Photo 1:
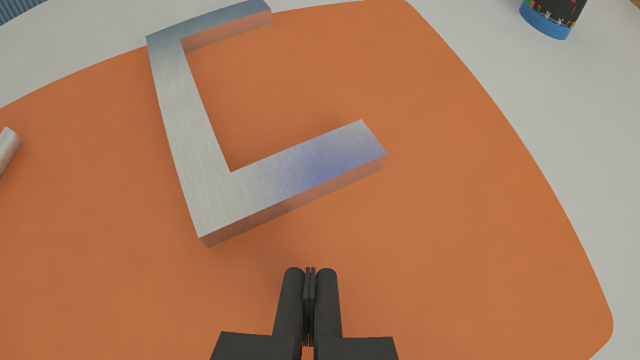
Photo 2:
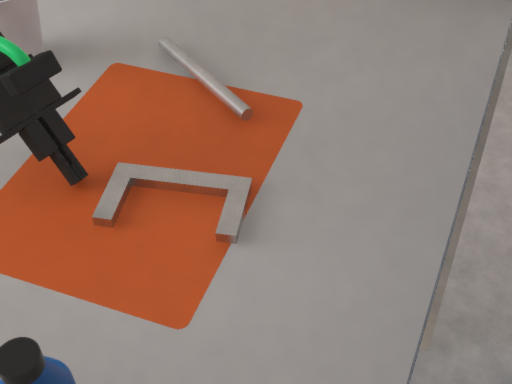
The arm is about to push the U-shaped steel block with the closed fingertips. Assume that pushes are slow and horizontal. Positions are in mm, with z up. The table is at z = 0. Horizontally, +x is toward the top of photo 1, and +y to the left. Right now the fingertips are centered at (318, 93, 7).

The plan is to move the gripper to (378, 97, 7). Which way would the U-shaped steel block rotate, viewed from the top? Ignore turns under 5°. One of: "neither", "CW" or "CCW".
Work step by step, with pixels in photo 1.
The push goes from (310, 290) to (304, 155).
In photo 1, it goes mostly up.
The center of mass is at (215, 93).
The push's line passes right of the center of mass.
Pushing up, right of the center of mass, turns it counterclockwise.
Answer: CCW
